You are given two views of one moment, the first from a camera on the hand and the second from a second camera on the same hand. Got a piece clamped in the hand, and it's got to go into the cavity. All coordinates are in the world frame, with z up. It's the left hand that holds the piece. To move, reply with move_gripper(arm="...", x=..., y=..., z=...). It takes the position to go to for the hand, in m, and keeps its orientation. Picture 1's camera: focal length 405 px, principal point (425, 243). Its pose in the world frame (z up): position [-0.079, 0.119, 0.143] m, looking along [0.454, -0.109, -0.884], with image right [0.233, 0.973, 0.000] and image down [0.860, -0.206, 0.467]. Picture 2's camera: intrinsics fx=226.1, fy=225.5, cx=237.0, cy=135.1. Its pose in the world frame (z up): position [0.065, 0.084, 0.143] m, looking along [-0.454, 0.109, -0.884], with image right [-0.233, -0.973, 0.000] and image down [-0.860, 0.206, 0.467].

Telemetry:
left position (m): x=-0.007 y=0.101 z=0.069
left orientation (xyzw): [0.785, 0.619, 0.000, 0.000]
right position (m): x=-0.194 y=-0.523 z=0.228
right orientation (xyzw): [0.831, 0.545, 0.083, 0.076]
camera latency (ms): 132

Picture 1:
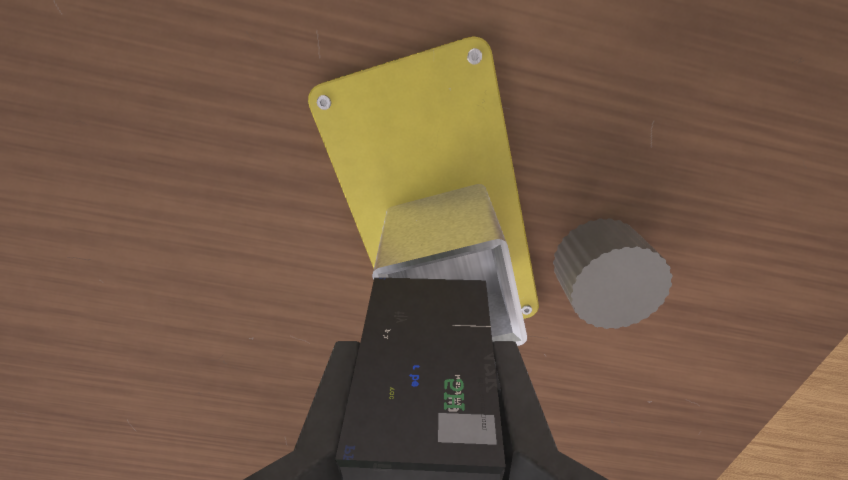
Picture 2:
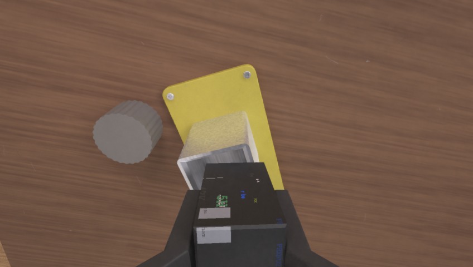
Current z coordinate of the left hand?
0.069 m
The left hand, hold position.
move_gripper(arm="left", x=-0.007, y=0.101, z=0.069)
